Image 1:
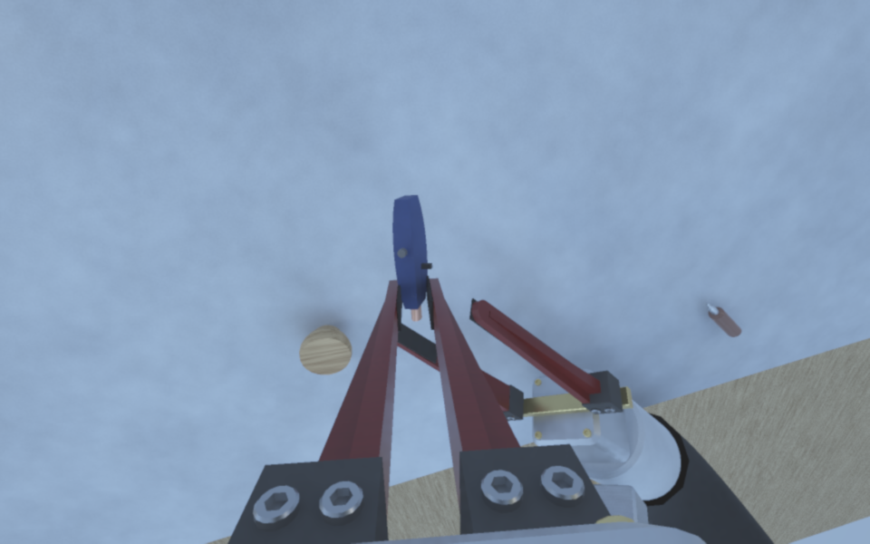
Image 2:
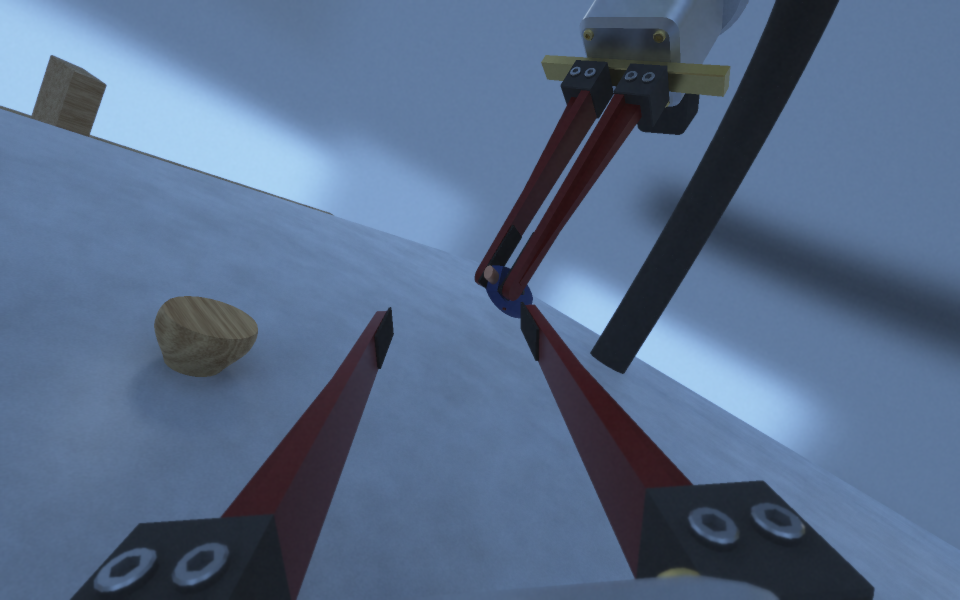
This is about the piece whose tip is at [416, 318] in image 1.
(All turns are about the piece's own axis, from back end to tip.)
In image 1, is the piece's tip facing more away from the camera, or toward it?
away

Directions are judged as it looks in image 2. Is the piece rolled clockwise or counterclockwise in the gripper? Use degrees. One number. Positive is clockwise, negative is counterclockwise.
-19
